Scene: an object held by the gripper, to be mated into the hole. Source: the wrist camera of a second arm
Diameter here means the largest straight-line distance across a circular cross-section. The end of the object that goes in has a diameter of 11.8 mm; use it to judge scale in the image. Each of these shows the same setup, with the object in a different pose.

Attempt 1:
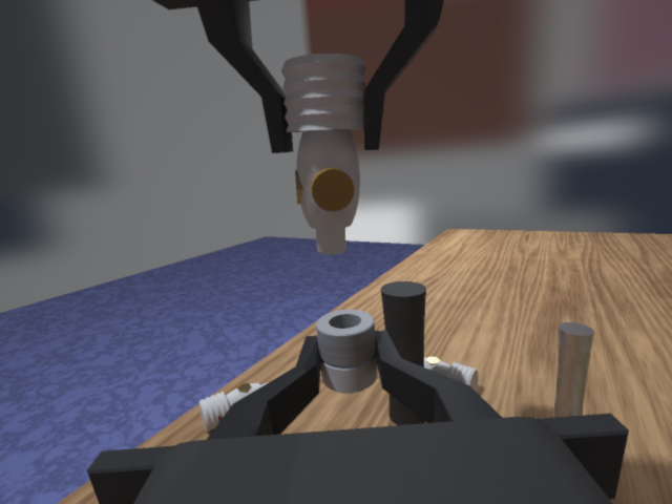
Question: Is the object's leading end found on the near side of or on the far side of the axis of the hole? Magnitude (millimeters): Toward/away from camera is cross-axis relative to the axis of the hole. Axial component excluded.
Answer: 19.1 mm to the far side

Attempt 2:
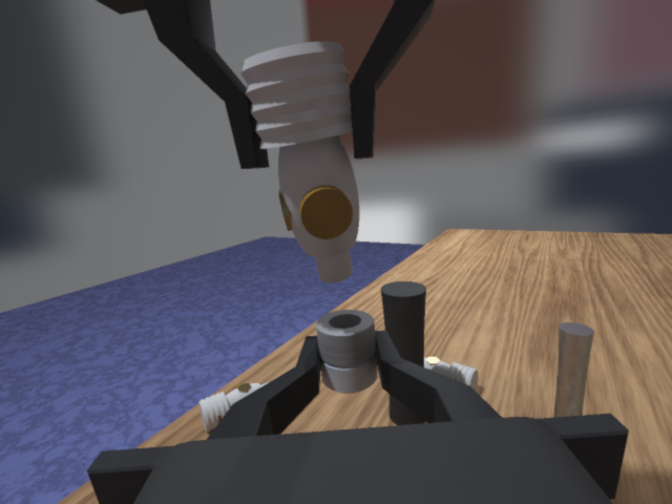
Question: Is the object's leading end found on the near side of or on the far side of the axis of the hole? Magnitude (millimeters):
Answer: 2.5 mm to the near side

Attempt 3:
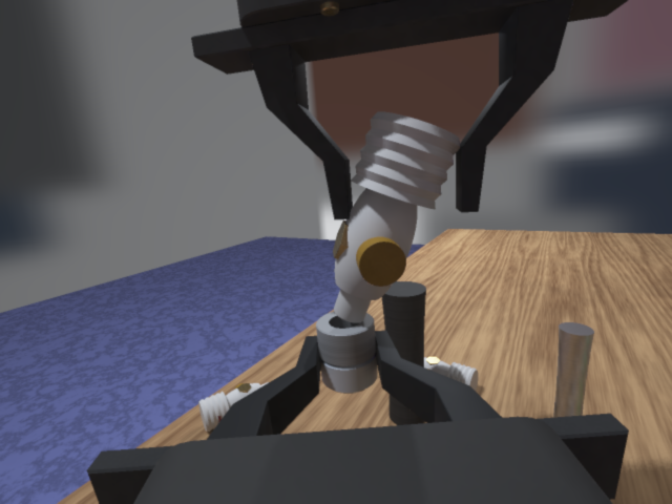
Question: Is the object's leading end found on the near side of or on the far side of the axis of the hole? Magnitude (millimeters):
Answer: 0.2 mm to the near side

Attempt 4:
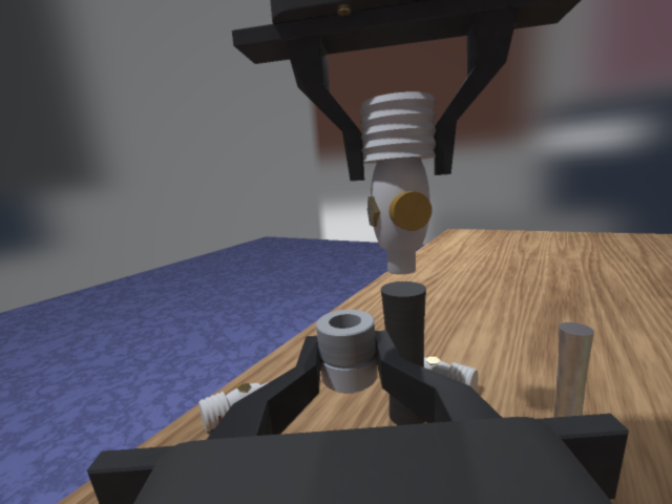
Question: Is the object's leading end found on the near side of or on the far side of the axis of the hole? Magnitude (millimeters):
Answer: 25.3 mm to the far side

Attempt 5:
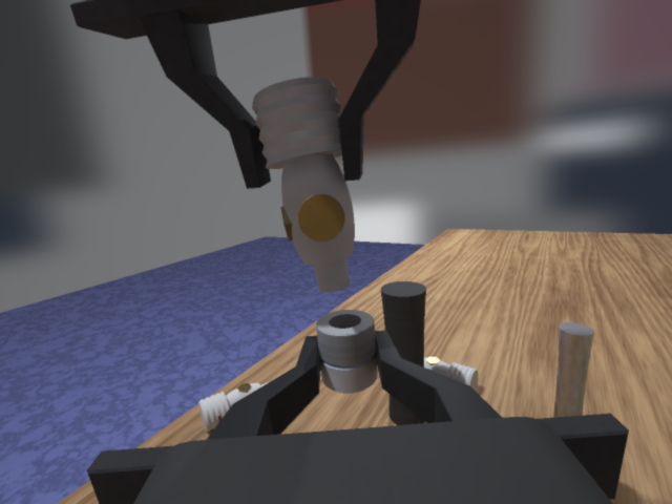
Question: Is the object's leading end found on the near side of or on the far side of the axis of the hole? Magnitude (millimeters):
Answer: 1.8 mm to the far side

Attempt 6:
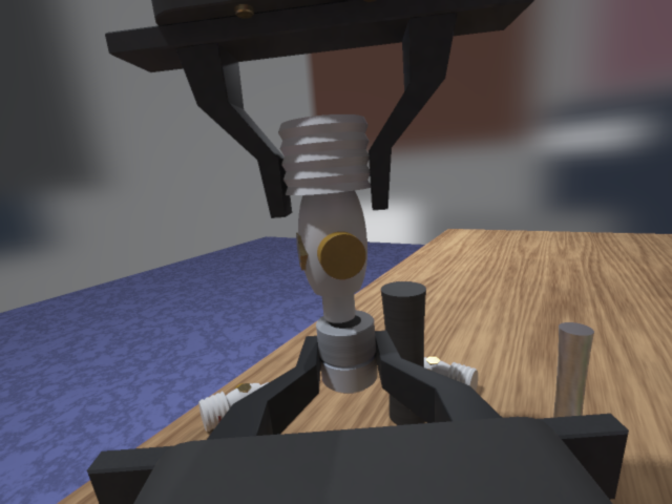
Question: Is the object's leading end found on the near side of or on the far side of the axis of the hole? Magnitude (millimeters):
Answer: 0.9 mm to the far side

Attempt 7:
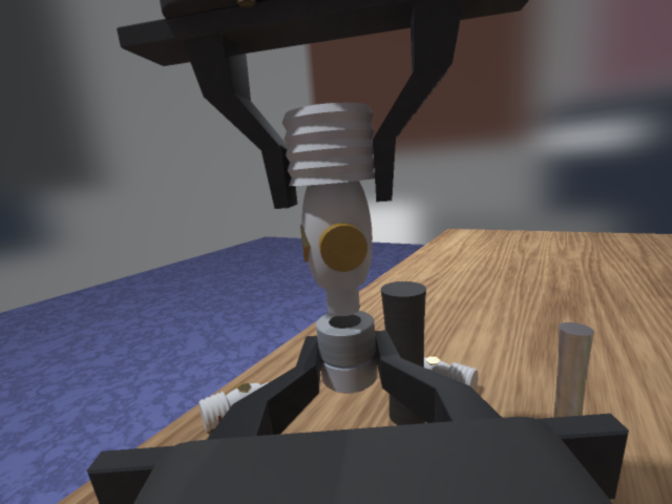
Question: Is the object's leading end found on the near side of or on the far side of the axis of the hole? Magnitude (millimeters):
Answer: 0.0 mm

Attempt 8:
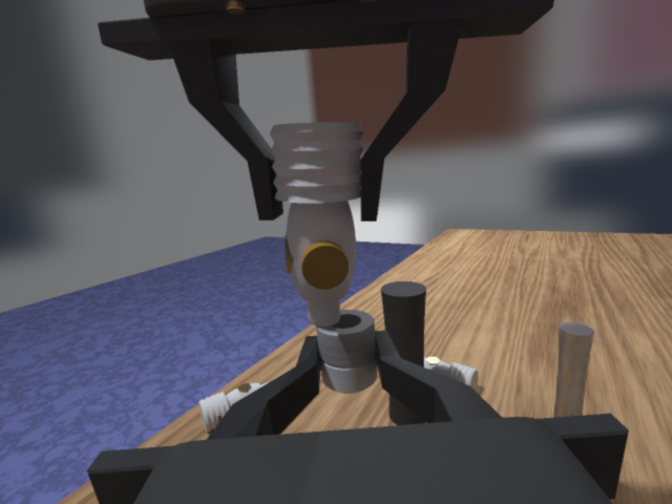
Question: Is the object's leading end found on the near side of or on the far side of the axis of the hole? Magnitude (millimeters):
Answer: 1.9 mm to the far side
